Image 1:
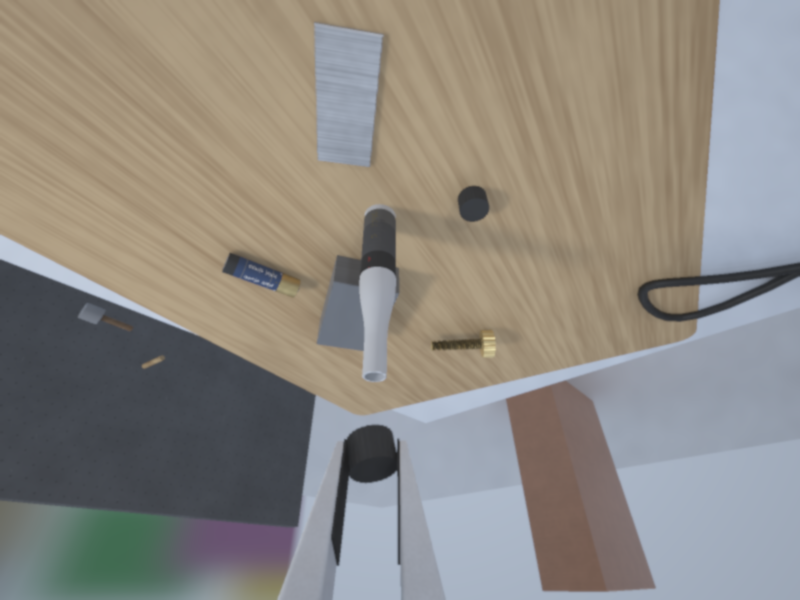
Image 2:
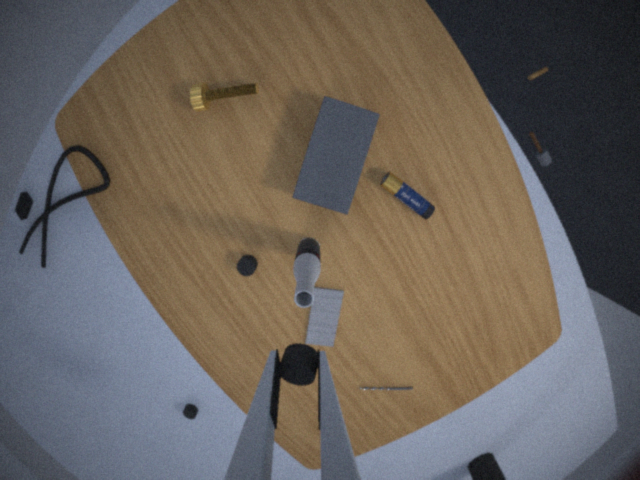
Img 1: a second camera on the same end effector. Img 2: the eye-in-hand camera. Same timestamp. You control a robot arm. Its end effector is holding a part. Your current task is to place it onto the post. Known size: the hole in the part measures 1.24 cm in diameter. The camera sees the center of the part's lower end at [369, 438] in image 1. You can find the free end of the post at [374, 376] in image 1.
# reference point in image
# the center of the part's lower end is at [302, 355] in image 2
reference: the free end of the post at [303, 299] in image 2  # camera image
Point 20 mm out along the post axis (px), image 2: [302, 316]
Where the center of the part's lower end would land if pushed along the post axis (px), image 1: [372, 360]
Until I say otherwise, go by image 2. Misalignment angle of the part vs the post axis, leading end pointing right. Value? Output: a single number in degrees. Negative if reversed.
+9
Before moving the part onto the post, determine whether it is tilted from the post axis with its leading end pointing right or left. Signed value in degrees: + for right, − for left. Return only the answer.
+9
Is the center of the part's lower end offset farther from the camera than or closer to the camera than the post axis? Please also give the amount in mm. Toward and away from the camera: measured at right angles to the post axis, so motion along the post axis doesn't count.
15.0 mm farther
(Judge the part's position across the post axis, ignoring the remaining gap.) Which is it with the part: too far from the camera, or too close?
Too far from the camera, 15.0 mm.
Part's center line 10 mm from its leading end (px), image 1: [373, 465]
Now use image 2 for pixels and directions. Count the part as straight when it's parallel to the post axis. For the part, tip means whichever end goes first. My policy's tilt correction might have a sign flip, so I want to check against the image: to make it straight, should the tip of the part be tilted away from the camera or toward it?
The tip should be tilted away from the camera.
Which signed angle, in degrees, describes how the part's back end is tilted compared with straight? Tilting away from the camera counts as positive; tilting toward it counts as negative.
+15°
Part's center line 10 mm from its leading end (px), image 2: [297, 371]
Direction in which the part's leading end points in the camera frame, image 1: [-0.20, -0.61, 0.77]
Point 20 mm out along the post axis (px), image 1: [372, 422]
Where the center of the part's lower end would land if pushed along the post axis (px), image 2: [304, 323]
